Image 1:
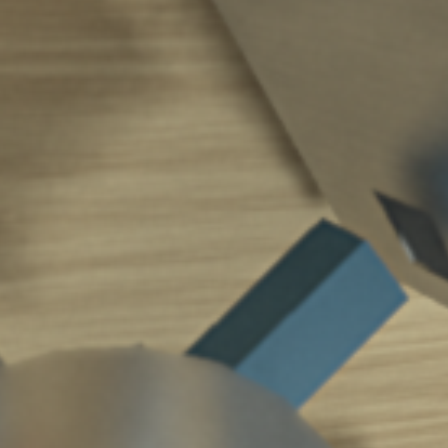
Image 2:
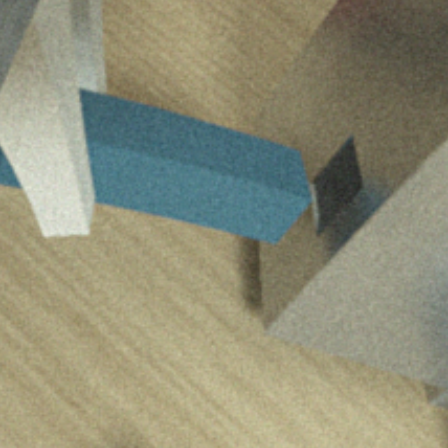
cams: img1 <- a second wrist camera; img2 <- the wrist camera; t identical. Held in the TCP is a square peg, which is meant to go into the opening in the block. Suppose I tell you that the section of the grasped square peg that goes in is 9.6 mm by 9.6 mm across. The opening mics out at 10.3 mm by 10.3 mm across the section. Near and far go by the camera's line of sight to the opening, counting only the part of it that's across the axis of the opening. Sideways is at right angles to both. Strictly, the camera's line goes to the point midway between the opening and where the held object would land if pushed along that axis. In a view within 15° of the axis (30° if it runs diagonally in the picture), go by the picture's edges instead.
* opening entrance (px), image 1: x=420, y=239
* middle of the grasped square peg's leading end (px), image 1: x=365, y=257
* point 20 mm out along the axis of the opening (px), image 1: x=277, y=356
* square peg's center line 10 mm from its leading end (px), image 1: x=301, y=320
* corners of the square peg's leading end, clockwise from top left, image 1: x=321, y=217, x=366, y=239, x=410, y=298, x=364, y=273
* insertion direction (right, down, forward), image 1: [0.77, -0.63, 0.07]
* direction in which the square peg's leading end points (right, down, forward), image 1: [0.71, -0.70, 0.01]
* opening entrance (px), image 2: x=334, y=185
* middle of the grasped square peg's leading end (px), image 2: x=287, y=197
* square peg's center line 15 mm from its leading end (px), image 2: x=187, y=169
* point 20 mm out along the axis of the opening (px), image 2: x=200, y=133
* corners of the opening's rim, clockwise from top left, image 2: x=351, y=136, x=361, y=186, x=318, y=234, x=311, y=184
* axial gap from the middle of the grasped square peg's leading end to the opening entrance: 4.7 mm
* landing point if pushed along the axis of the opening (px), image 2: x=316, y=208
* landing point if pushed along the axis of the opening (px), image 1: x=397, y=231
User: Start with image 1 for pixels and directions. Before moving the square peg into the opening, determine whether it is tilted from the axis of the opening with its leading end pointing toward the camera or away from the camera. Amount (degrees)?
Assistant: 3.4° toward
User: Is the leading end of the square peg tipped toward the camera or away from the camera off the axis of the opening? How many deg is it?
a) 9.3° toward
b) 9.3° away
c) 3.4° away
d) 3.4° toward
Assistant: d
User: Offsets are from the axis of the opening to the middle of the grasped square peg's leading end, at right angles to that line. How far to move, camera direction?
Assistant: 4.1 mm toward the camera.
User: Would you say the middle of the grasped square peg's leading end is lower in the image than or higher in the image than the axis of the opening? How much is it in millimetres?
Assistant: 2.3 mm higher
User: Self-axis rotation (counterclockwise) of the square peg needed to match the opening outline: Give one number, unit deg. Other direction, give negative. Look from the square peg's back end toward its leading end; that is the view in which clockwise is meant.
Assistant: 0.0
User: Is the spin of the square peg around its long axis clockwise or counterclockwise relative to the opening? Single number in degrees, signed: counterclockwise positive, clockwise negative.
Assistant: 0.0
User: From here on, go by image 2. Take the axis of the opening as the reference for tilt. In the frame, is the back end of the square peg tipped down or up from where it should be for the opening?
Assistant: down
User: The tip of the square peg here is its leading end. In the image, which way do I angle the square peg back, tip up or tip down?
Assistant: Tip down
